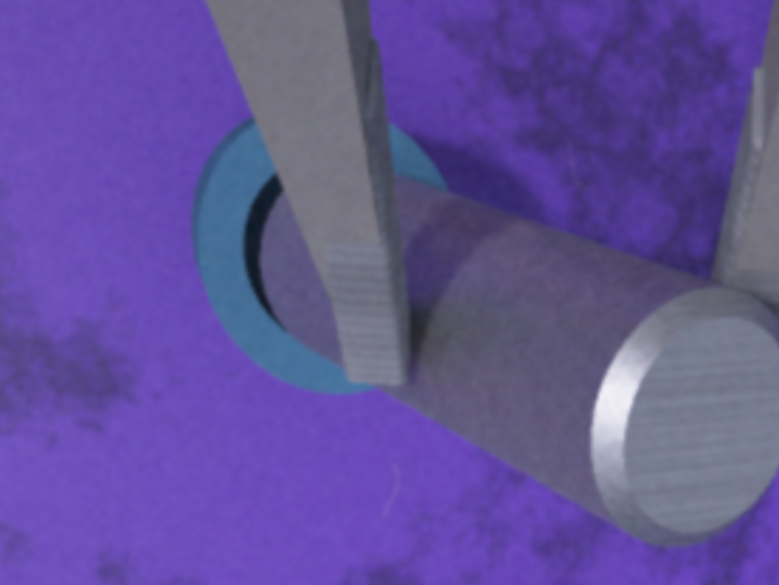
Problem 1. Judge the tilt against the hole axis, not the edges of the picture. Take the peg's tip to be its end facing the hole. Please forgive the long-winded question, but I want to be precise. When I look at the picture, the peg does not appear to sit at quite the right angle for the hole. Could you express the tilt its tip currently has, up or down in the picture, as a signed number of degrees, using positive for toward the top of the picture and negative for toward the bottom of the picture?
+6.2°
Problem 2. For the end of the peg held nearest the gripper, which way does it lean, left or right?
right
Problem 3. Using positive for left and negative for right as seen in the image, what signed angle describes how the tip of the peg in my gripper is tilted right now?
17.1°
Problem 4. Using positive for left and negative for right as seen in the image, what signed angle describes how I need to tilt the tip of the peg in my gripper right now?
-17.1°
